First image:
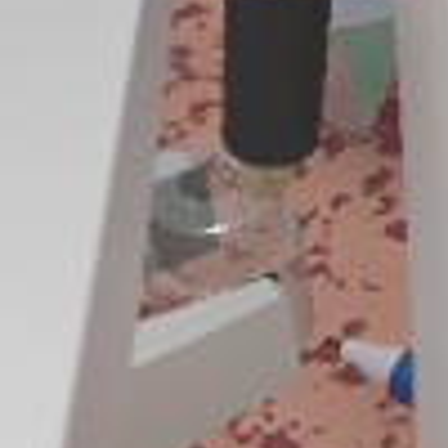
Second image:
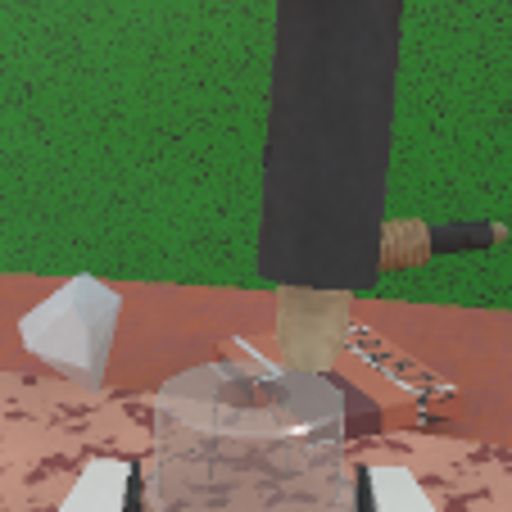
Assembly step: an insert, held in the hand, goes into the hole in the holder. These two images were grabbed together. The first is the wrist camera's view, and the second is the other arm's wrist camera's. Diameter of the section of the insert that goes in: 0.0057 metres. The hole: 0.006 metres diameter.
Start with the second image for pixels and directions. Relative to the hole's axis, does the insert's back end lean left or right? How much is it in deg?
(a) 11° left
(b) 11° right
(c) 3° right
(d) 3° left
c
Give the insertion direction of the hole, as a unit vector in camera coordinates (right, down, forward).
[0.02, 0.89, 0.45]
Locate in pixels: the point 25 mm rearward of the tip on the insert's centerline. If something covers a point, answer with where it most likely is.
(335, 55)
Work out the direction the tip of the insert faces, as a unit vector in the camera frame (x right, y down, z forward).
[-0.06, 0.95, 0.32]
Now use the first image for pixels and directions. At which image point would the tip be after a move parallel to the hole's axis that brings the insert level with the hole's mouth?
(267, 189)
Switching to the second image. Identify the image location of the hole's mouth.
(251, 393)
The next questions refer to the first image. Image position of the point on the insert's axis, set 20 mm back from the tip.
(276, 34)
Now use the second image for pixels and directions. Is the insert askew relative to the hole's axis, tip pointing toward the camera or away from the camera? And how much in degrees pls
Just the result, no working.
toward, 9°
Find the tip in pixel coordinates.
(307, 367)
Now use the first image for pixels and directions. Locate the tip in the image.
(266, 186)
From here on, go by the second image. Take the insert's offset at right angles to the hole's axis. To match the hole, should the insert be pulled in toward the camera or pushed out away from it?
Pulled in
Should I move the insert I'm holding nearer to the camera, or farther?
I should move it nearer.
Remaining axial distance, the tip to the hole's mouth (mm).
0.4 mm
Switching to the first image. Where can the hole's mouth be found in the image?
(207, 179)
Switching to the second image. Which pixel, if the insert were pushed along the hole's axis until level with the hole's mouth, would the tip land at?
(307, 372)
